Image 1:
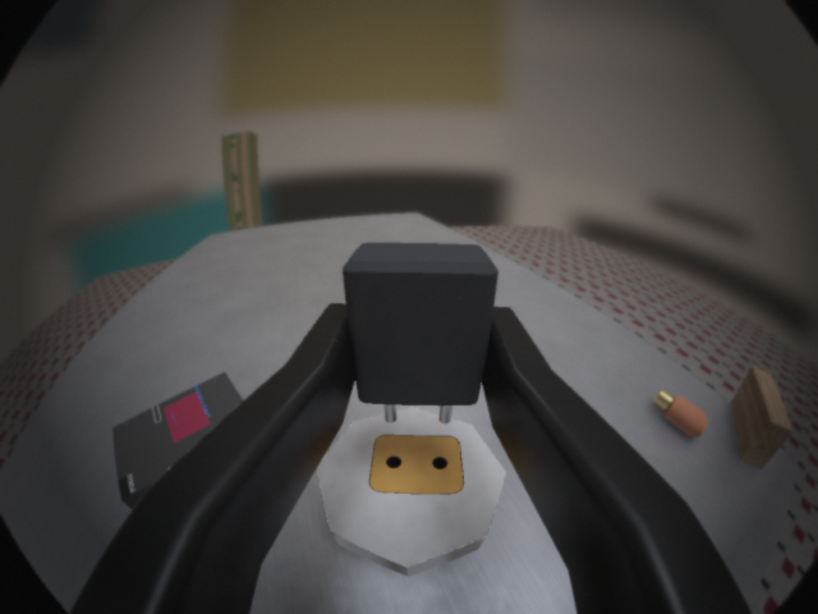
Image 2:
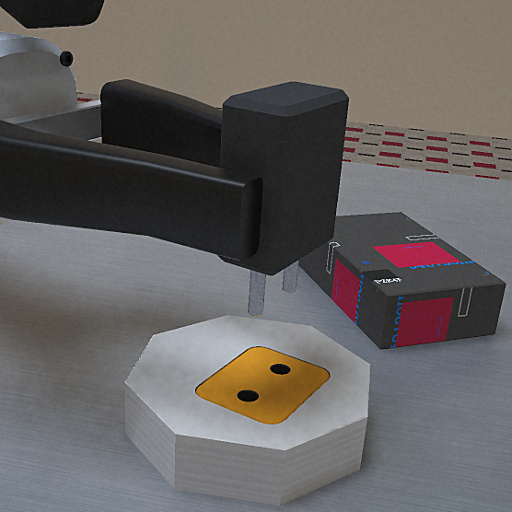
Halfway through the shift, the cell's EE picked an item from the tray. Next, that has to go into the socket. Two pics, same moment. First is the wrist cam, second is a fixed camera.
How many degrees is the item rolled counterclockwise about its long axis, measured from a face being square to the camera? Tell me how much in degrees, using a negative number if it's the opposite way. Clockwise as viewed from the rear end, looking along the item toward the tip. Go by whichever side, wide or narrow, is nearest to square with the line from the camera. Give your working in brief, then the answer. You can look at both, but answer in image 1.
Across its tip, its midline runs from (384, 418) to (450, 420)
Square to the camera, that would run from (384, 418) to (450, 420)
So it's rolled about 0°
So: 0
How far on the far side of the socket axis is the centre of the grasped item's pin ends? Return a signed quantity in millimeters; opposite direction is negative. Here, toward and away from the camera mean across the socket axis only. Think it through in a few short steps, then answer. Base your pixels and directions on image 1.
Image 1: tip at (417, 419), socket at (416, 462)
Image 2: tip at (272, 301), socket at (264, 382)
Let g be the gap along the axis, d the offset away from image 1's camera, and s the offset to the right in image 1
s ≈ 0.0 mm
In image 1 it looks 15.3 mm out along the axis: 0.54 g + 0.84 d = 15.3
In image 2 it looks 23.2 mm out along the axis: 0.85 g - 0.26 d - 0.47 s = 23.2
Solving: g = 27.5 mm, d = 0.6 mm
So: 0.6
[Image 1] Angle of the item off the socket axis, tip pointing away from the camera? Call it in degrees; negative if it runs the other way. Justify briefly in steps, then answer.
Tip at (417, 419)
50 mm back along its center line: (420, 287)
If it were straight, that would be at (420, 287)
The difference has a component of 0.0 px farther from the camera
At about 1.55 px/mm, that's 0.0 / 1.55 = 0.0 mm
Its rear end leans asin(0.0 / 50) = 0° that way
So: 0
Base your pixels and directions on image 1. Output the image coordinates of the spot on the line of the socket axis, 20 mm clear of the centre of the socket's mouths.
(417, 434)
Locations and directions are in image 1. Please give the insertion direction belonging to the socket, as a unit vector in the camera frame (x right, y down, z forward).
[-0.02, 0.90, 0.44]
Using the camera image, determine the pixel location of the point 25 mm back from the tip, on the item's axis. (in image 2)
(279, 220)
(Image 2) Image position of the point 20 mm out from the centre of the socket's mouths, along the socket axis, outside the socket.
(269, 324)
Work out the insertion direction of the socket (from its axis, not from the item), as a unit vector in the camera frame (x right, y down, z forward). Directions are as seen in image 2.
[-0.06, 0.90, 0.43]
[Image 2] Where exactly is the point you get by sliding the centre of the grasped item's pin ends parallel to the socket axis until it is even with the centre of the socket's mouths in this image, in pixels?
(266, 382)
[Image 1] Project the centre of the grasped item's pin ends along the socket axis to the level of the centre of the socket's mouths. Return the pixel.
(416, 461)
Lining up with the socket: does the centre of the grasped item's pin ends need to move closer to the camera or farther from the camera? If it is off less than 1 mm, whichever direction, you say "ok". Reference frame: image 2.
ok
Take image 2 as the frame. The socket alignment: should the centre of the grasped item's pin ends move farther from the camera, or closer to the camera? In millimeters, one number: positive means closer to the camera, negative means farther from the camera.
-0.3
